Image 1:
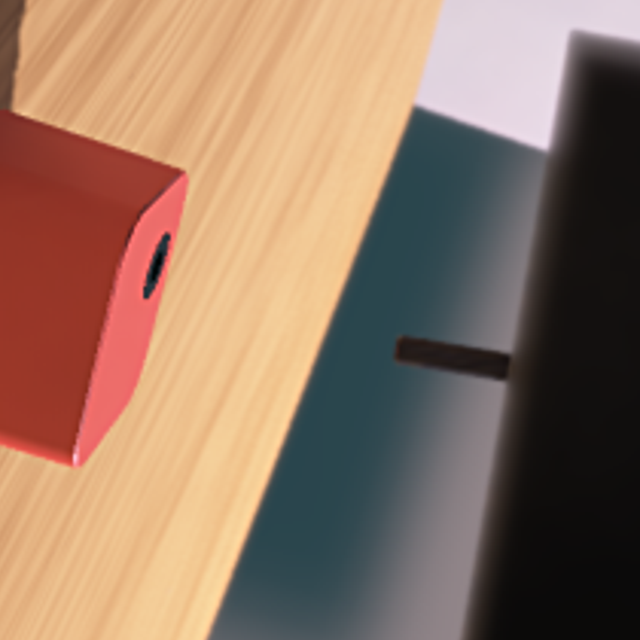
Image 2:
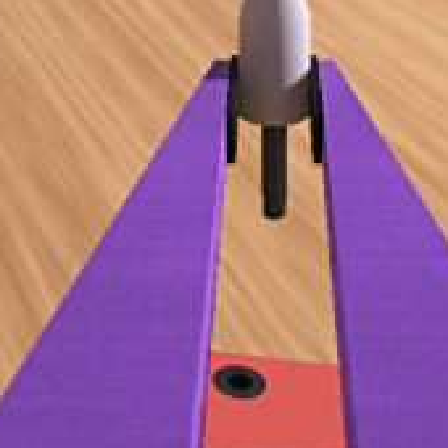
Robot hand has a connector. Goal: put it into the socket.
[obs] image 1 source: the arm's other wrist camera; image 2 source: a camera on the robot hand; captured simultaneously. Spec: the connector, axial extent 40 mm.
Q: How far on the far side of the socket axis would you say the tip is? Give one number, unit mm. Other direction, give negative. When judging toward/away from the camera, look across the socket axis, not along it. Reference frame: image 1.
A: +0.6

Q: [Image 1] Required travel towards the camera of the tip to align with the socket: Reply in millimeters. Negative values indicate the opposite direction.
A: +0.6

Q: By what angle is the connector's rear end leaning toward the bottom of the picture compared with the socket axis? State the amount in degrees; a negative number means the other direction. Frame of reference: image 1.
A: -8.7
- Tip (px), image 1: (395, 348)
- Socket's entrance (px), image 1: (156, 265)
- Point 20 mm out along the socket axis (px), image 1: (306, 315)
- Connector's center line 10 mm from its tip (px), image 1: (470, 361)
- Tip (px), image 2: (274, 216)
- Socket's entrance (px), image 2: (239, 381)
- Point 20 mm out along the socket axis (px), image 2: (257, 281)
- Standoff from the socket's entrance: 32.2 mm
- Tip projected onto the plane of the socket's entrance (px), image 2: (243, 381)
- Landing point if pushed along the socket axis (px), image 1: (156, 270)
